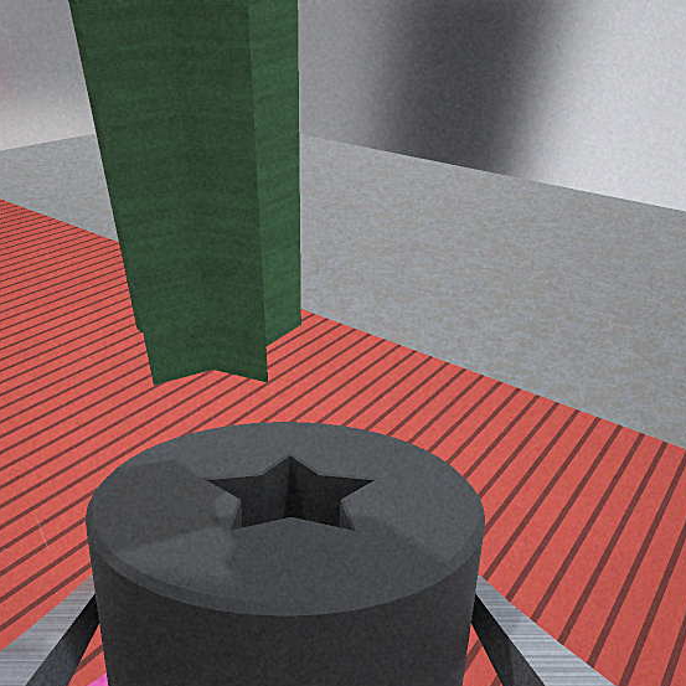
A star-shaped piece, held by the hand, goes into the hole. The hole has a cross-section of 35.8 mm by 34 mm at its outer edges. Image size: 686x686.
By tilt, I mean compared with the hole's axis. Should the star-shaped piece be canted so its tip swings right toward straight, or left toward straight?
Left
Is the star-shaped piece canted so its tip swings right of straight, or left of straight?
Right
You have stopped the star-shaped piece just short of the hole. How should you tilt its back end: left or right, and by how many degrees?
Right, 2°
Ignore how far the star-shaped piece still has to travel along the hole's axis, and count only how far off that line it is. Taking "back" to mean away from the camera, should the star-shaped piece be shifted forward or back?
back
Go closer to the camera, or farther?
Farther.
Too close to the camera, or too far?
Too close.
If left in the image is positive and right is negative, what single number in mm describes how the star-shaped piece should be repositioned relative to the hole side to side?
-13.3 mm
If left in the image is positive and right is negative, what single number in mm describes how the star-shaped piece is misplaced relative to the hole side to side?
+13.3 mm
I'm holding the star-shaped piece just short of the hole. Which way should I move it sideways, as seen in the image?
Right.
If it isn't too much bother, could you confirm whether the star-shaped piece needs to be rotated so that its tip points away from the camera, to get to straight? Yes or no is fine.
No
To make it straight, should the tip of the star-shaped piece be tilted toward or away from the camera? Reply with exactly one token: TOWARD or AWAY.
TOWARD
